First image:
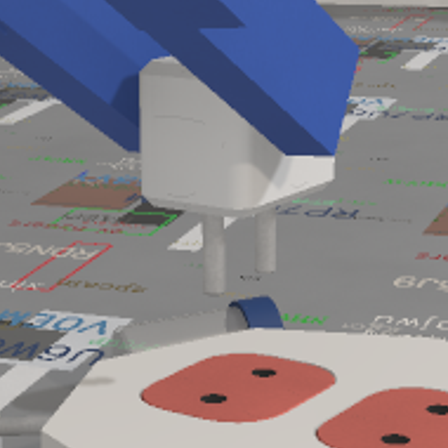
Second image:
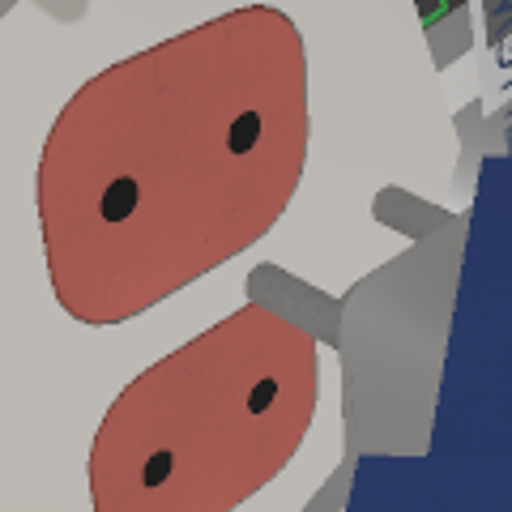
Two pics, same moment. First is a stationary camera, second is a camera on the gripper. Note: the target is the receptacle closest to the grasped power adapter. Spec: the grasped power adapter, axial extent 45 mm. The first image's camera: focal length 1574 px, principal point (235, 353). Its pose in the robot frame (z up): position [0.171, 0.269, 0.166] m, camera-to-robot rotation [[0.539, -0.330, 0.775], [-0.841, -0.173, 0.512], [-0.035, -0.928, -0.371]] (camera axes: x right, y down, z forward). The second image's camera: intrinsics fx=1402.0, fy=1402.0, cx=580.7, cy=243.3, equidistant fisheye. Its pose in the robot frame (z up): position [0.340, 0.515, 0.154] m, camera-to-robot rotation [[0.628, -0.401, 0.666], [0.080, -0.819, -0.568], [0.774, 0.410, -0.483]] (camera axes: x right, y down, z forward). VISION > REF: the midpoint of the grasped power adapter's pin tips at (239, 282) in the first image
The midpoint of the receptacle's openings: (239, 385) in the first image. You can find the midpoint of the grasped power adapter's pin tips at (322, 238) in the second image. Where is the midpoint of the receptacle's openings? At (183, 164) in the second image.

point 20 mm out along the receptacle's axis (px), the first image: (239, 291)
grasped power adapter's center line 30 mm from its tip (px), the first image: (239, 133)
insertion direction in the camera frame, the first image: [0.00, 0.95, 0.32]
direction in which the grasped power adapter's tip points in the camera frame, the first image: [0.00, 0.95, 0.31]
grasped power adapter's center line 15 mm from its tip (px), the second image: (431, 296)
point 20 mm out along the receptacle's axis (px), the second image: (309, 231)
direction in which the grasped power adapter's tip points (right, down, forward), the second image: [-0.82, -0.38, 0.44]
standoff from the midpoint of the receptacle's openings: 22 mm
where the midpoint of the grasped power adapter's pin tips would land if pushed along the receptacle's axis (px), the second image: (183, 165)
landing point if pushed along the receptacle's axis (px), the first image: (239, 385)
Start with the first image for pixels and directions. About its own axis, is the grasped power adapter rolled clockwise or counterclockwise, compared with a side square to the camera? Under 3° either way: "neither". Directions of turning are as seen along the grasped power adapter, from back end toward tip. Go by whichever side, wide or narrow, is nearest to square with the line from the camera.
clockwise
